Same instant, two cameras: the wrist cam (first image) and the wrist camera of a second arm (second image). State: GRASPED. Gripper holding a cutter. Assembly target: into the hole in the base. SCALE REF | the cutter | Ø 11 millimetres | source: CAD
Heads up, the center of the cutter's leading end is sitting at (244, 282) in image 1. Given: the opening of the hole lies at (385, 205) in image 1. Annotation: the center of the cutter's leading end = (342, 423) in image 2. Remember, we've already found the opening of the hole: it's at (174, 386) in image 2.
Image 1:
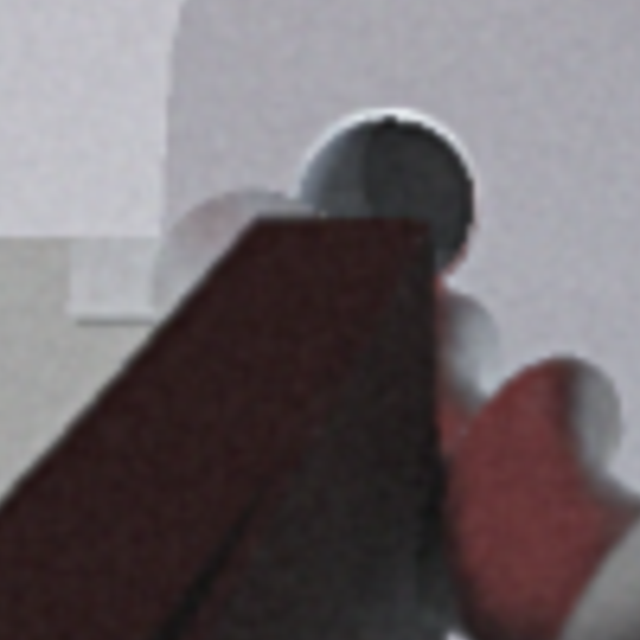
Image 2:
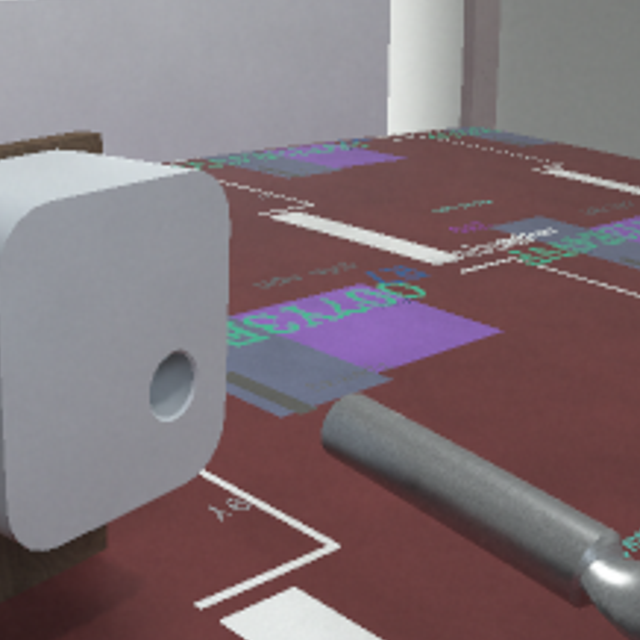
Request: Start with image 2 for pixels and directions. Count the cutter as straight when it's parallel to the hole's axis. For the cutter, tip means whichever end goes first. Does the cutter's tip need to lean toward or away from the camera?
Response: It needs to lean toward the camera.

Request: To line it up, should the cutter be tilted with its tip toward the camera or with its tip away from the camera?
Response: Tilt it 14° with its tip toward the camera.

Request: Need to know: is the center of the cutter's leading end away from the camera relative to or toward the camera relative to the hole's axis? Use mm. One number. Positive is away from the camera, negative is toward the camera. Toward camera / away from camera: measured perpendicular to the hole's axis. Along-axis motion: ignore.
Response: 2.4

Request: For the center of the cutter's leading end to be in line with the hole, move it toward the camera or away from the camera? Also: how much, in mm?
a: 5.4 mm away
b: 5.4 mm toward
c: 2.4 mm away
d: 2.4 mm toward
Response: d

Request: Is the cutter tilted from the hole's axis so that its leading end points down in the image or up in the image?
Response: up

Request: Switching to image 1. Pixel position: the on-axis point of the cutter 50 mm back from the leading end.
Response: (362, 373)

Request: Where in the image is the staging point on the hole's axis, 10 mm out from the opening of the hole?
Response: (363, 218)

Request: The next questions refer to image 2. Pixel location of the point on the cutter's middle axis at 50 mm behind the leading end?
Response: (583, 562)

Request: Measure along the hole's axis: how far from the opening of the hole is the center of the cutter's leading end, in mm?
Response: 33.1 mm

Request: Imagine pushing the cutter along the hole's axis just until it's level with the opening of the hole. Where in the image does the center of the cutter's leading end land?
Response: (187, 372)

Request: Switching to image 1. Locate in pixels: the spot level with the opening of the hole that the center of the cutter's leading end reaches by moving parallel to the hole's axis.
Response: (331, 229)

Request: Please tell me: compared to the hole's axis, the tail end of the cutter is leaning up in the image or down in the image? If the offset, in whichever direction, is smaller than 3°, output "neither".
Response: neither
